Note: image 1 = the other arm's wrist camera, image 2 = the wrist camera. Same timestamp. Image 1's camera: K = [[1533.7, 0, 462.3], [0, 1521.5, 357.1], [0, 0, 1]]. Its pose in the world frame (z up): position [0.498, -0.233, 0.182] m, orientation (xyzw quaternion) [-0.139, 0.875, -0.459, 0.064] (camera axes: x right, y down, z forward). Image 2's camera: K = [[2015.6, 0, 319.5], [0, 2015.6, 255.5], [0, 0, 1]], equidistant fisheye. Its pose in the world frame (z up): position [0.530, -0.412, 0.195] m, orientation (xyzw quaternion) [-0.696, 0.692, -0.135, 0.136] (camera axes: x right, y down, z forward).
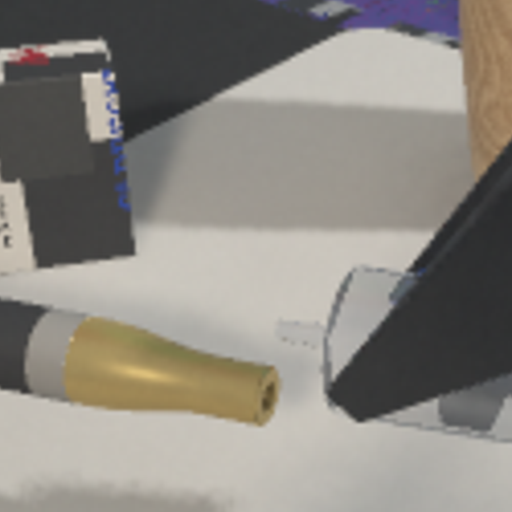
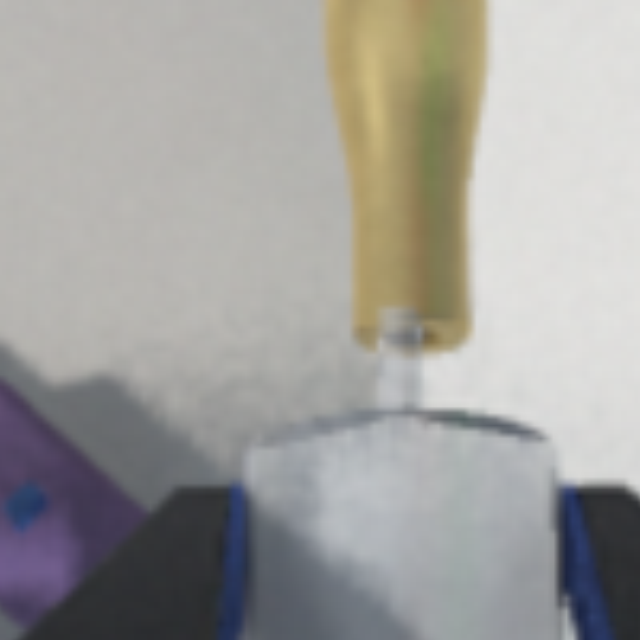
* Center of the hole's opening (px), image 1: (268, 396)
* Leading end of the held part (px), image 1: (278, 329)
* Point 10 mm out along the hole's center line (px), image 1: (325, 408)
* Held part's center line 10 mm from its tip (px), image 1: (337, 338)
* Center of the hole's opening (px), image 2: (413, 338)
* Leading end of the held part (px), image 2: (400, 313)
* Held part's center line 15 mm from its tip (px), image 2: (402, 495)
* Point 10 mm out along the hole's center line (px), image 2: (414, 449)
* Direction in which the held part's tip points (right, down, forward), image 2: [0.00, -0.91, 0.41]
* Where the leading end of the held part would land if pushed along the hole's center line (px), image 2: (399, 273)
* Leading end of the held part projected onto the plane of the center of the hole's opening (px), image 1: (259, 325)
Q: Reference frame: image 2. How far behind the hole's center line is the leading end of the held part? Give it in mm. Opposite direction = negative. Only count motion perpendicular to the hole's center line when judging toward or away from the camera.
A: -15.4
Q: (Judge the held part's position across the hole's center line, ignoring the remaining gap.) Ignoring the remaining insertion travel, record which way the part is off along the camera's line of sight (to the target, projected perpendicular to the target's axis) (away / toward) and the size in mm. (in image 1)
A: Toward, 10.7 mm
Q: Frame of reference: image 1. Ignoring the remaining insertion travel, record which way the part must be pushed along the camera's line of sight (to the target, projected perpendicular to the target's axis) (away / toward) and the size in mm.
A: Away, 10.7 mm
